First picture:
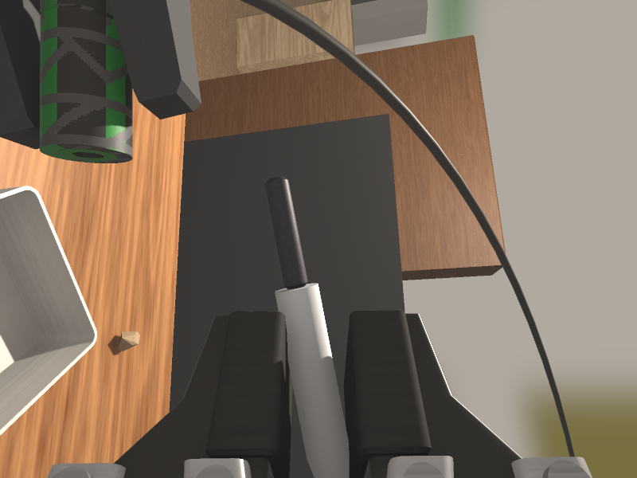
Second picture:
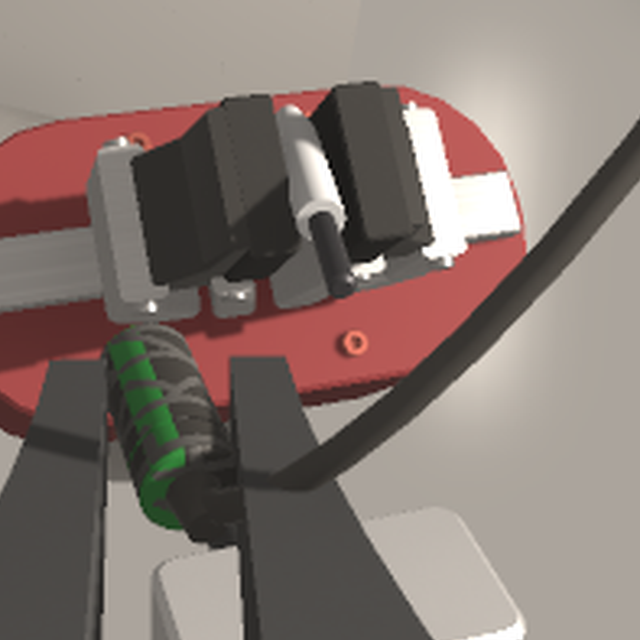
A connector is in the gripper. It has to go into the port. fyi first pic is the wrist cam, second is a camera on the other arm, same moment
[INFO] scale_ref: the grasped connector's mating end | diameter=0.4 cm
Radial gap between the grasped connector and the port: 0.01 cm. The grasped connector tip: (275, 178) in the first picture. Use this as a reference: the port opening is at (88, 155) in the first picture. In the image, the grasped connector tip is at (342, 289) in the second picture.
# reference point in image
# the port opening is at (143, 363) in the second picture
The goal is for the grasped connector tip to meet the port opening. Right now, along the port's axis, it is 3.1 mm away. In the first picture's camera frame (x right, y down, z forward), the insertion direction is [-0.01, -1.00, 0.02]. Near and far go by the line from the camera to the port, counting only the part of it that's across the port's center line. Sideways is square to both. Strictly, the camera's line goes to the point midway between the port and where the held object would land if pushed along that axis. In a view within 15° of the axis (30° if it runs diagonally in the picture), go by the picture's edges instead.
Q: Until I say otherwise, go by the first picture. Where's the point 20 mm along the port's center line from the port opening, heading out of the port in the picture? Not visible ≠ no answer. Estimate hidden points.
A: (88, 287)

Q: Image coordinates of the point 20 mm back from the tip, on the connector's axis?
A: (298, 299)

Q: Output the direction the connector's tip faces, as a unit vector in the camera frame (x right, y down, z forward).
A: [-0.19, -0.98, 0.02]

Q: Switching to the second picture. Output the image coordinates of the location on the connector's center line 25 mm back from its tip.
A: (313, 196)

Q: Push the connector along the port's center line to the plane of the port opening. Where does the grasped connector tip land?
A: (350, 301)

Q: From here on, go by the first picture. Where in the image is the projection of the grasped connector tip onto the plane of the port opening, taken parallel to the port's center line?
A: (275, 159)

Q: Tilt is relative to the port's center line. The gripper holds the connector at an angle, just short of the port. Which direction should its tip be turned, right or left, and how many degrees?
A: Right, 9.9 degrees
